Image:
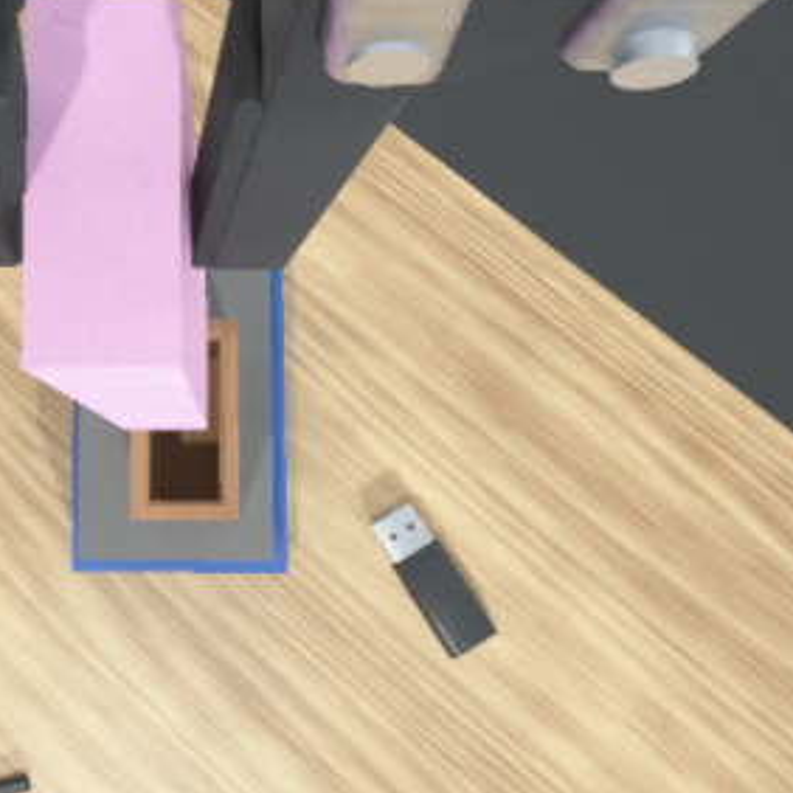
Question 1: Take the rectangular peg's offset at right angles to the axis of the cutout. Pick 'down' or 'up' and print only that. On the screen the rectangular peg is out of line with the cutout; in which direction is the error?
up
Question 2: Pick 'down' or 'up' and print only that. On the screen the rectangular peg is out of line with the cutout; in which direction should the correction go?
down
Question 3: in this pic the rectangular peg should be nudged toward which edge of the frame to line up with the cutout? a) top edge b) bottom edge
b
